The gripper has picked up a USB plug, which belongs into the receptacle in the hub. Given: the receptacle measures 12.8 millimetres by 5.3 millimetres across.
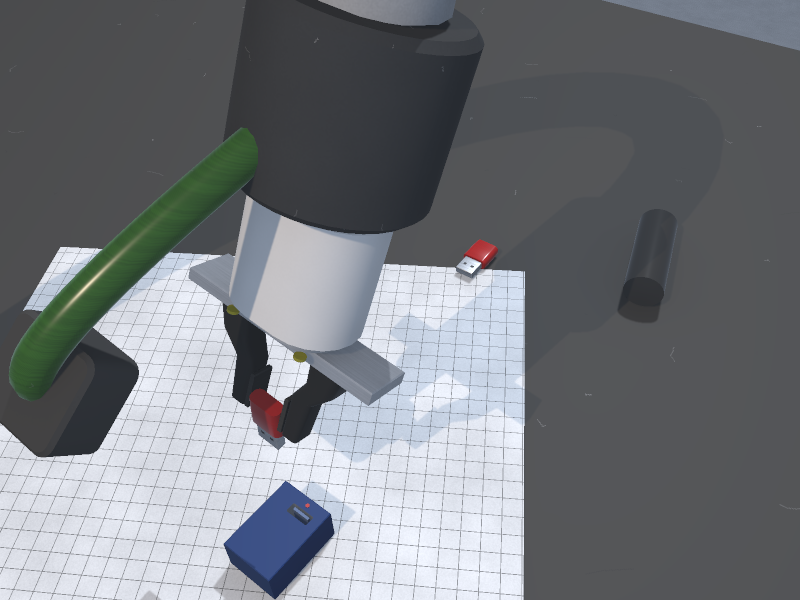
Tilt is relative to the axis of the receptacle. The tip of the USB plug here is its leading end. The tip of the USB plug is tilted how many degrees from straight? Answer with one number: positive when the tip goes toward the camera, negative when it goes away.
-4°
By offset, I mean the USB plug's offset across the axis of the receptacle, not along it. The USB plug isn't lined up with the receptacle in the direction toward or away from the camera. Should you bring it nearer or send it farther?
Nearer
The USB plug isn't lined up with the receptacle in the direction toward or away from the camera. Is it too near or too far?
Too far
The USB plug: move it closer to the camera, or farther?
Closer
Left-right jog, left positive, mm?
-3.7 mm
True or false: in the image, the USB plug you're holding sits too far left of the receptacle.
True
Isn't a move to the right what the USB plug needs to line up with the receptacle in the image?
Yes
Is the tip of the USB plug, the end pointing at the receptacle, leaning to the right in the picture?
No
